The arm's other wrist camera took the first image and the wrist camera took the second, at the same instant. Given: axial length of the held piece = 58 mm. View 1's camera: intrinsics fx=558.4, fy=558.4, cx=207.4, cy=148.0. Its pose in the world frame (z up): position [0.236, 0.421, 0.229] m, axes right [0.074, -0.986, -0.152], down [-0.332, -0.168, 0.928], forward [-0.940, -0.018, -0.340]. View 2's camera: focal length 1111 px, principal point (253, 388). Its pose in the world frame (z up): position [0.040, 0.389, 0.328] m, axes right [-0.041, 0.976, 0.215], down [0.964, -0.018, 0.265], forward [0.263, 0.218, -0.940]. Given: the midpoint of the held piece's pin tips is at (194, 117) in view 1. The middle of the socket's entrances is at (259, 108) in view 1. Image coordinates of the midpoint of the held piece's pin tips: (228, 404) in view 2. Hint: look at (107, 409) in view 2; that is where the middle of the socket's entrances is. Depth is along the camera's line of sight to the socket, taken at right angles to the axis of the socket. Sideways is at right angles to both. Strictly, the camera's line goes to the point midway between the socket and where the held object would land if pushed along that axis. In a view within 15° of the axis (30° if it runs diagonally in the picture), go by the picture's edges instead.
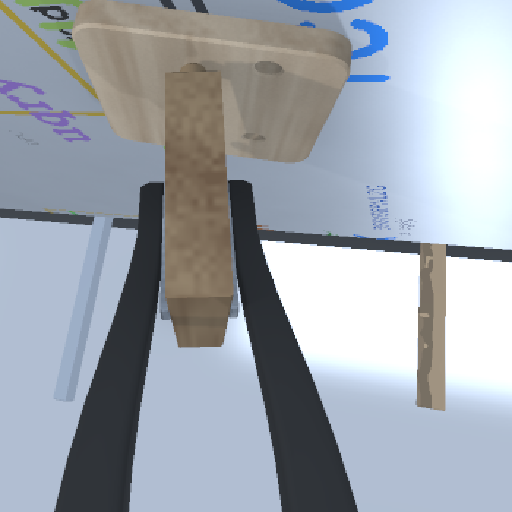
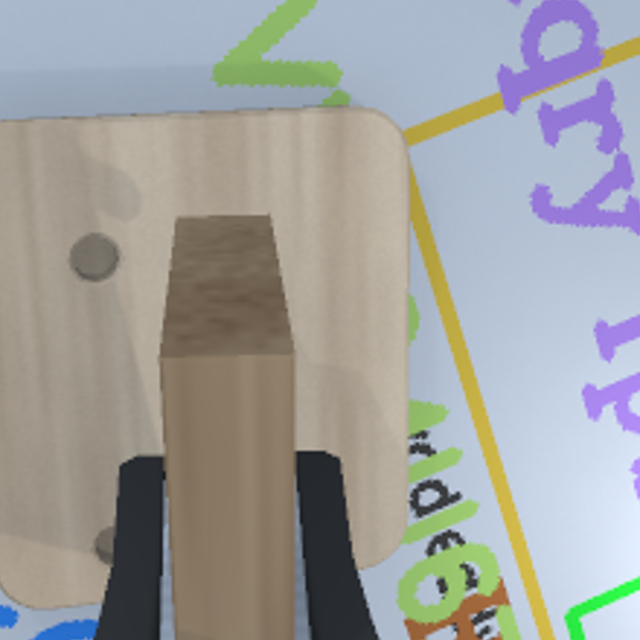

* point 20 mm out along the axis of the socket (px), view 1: (251, 174)
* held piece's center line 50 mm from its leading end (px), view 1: (199, 292)
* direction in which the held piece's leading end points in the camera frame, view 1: [-0.04, -0.88, 0.46]
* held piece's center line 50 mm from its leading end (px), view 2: (233, 589)
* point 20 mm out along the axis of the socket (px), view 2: (120, 450)
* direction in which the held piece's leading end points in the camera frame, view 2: [-0.03, -0.40, 0.92]
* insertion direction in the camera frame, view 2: [-0.21, -0.27, 0.94]
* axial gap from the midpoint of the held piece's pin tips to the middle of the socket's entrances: 0.54 cm
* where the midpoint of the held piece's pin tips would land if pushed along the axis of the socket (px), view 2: (222, 395)
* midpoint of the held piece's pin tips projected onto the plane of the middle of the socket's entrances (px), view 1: (197, 100)
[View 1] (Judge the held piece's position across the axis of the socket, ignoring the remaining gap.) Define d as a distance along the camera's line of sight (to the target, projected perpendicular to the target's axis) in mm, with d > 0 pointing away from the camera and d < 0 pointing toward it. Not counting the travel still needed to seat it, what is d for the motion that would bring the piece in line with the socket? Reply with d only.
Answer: -1.1
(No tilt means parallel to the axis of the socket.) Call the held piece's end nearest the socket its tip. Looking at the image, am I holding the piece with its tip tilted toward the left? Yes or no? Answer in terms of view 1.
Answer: Yes
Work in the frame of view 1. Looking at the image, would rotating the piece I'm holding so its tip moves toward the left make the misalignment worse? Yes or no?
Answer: Yes
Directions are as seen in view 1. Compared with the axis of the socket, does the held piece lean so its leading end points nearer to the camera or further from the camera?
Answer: further
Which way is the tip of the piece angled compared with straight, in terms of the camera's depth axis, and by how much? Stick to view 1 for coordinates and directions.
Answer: Away from the camera, 8°
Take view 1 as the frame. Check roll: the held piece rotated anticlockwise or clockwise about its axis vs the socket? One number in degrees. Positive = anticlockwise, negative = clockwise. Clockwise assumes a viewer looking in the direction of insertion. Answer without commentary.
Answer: 0
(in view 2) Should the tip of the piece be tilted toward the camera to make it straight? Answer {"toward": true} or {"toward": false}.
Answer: {"toward": false}
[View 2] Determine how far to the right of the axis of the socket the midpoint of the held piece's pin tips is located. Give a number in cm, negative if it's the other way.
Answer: 1.70
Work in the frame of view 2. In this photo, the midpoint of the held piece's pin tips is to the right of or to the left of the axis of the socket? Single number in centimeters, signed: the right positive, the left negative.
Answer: 1.70
